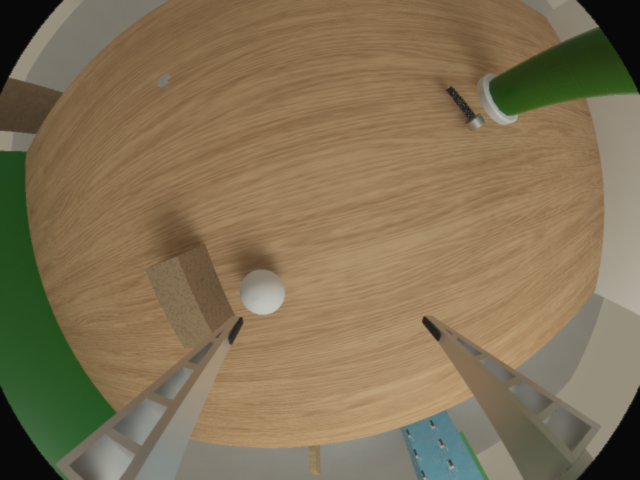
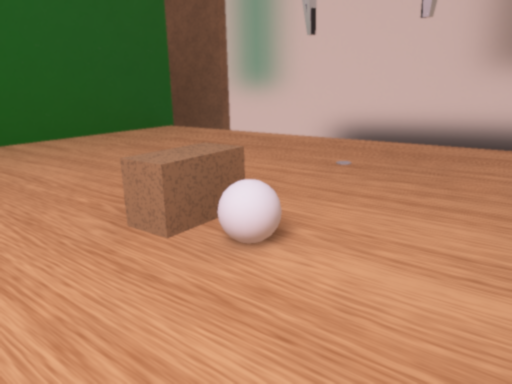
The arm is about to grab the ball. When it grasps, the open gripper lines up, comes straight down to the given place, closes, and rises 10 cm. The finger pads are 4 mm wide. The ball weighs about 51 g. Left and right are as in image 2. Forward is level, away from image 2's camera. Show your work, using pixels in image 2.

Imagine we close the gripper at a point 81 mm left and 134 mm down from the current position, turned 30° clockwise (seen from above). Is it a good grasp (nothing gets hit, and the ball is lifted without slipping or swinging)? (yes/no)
Open fingertips: [245, 197] and [253, 237]
Their height above the table: 35 mm
Way in: a finger hits the ball at [246, 181].
Answer: no
